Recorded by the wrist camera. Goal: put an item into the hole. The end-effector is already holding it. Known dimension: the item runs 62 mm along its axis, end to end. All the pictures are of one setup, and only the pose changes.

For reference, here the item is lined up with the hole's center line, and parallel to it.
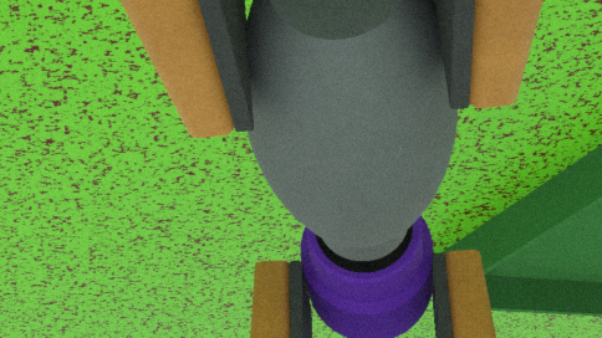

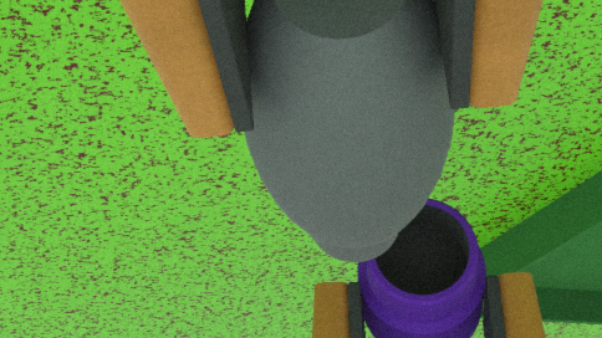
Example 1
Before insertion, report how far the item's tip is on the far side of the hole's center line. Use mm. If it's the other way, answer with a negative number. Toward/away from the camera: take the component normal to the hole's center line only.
0.0
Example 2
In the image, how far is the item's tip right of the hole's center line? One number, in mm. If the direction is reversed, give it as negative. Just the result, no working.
-9.1
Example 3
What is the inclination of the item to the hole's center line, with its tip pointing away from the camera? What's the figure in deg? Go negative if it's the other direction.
0

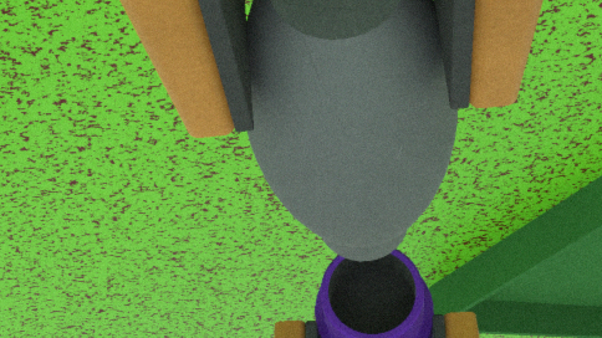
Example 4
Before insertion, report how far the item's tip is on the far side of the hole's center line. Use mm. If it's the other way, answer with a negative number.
0.2
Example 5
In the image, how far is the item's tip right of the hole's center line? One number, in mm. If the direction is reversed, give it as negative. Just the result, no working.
-0.1
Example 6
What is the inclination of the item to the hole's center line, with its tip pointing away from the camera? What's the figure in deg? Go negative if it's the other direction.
0
